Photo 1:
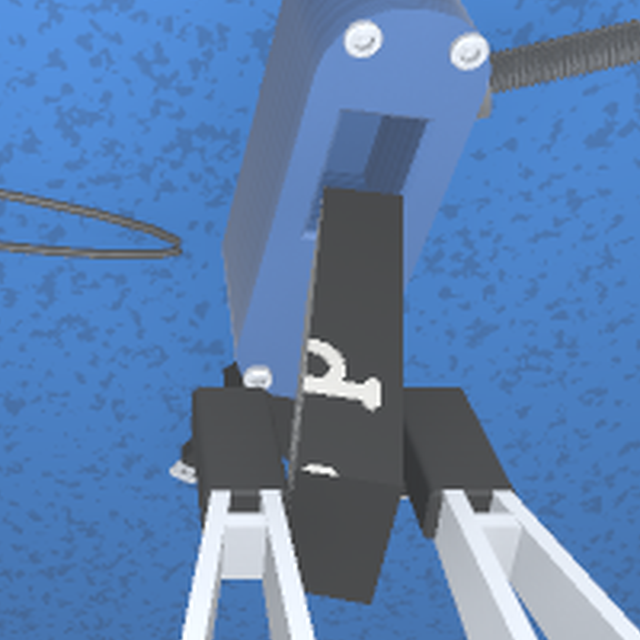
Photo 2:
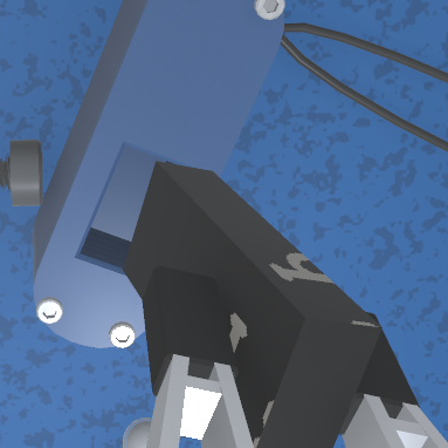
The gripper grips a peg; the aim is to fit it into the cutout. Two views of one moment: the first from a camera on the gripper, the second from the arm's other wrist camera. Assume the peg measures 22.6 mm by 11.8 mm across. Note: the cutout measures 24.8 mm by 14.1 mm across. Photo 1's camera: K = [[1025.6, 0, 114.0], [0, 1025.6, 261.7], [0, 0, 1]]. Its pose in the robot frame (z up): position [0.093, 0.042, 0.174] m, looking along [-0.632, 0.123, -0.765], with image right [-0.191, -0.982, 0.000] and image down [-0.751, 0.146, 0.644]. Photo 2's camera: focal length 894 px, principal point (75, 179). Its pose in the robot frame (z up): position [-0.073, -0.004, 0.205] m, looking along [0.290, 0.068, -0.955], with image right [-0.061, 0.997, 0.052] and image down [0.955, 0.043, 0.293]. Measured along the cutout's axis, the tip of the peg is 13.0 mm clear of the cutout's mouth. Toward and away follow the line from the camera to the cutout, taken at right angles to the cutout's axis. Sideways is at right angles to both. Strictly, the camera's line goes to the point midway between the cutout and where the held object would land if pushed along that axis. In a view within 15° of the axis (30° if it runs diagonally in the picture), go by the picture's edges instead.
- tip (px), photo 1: (352, 248)
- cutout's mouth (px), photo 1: (365, 181)
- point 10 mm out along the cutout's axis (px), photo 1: (377, 217)
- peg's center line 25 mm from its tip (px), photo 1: (346, 353)
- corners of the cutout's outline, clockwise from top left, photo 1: (344, 113), (429, 123), (384, 242), (306, 234)
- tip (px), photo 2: (167, 220)
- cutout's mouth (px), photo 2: (134, 213)
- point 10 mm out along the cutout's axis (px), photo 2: (140, 230)
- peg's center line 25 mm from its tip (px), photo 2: (218, 282)
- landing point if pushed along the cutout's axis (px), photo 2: (157, 199)
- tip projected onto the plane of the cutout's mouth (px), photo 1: (338, 200)

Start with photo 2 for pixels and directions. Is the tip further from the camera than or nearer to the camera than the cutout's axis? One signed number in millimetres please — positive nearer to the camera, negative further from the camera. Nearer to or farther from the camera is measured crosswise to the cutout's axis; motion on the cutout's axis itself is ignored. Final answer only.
0.9

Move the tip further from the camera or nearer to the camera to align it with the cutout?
further

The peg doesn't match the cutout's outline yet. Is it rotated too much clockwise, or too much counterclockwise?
It's rotated too much counterclockwise.

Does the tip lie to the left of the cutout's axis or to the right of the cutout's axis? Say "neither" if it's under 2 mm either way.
right

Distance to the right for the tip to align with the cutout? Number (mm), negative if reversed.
-5.5

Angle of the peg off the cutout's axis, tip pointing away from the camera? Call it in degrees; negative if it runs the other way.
-9

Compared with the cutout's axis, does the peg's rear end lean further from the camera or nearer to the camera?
further

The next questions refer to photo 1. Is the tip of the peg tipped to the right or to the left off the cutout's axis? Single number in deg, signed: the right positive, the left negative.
11
